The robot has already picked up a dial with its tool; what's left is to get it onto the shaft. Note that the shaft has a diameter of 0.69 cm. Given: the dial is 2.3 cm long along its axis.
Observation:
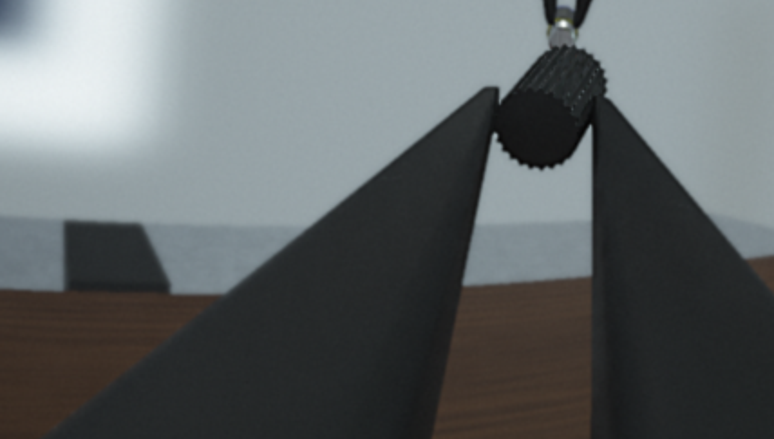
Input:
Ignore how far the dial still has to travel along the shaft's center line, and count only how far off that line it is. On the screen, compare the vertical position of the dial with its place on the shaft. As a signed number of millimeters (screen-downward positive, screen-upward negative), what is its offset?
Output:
+4 mm
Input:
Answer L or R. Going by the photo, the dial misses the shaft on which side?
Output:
R
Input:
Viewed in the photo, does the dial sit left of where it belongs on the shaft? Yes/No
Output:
No
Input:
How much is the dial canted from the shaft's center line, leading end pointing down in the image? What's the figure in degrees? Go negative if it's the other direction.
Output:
-13
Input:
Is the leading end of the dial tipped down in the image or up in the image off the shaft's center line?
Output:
up
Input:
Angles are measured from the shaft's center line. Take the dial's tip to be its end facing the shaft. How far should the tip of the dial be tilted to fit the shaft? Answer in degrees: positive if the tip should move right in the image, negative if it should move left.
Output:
-14°
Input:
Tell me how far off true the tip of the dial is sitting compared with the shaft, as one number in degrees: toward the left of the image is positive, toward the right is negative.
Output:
-14°
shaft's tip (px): (562, 41)
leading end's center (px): (569, 81)
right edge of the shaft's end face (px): (573, 41)
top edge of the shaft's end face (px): (562, 29)
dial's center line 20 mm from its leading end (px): (540, 123)
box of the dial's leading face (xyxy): [534, 46, 605, 115]
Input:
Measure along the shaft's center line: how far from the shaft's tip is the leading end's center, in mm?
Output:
Unclear from nearly end-on: roughly 39 to 60 mm. A look from the side would help.
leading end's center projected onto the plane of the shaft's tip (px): (568, 55)
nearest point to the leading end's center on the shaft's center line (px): (560, 62)
